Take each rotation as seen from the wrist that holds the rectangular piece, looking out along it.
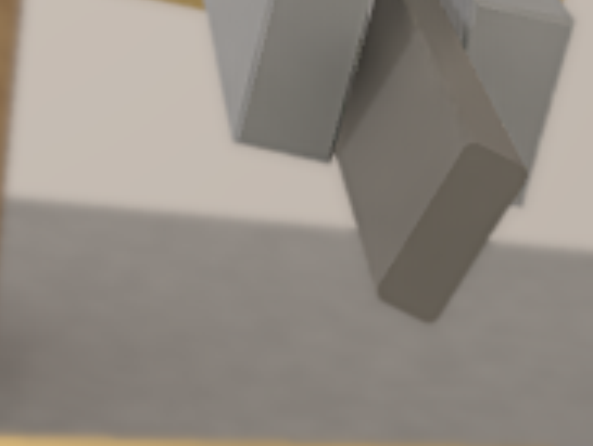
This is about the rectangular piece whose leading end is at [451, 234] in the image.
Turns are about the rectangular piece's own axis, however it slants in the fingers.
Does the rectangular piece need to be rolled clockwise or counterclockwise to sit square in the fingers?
Clockwise

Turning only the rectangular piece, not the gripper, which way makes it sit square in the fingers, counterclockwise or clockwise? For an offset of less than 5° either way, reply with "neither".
Clockwise

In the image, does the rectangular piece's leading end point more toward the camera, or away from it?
Toward
